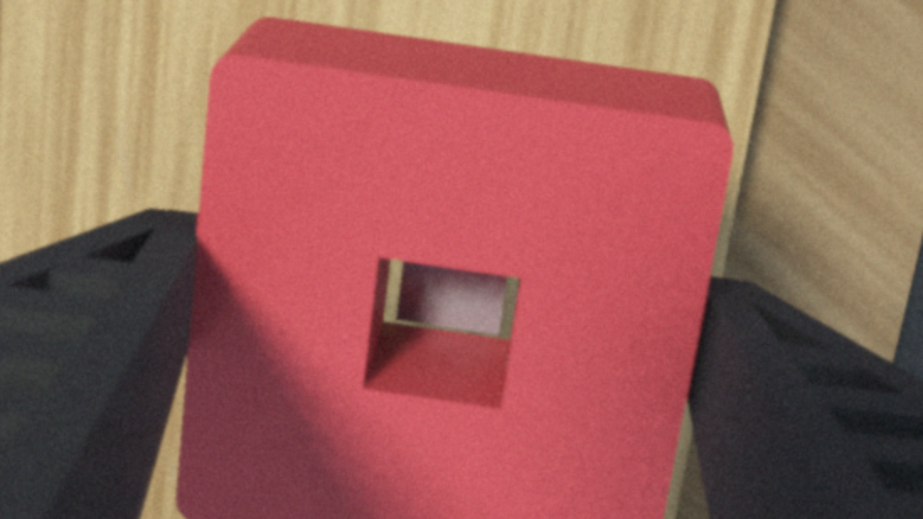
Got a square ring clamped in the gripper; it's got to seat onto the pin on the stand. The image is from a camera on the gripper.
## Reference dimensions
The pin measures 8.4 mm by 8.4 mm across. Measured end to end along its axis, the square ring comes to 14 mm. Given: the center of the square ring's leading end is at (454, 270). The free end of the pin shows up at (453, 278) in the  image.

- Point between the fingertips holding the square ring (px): (448, 283)
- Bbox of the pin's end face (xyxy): [395, 221, 513, 334]
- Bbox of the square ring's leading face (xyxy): [210, 12, 724, 508]
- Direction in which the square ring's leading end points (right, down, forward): [0.08, -0.35, 0.93]
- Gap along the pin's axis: 0.2 mm
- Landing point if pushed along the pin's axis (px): (454, 270)
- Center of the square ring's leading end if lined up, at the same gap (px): (453, 279)
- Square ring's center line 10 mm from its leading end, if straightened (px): (445, 314)
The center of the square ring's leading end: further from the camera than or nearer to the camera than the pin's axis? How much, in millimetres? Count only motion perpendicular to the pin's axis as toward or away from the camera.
0.7 mm nearer
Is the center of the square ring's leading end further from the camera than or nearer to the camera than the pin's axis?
Nearer
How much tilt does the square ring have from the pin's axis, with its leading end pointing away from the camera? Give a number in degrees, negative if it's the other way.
0
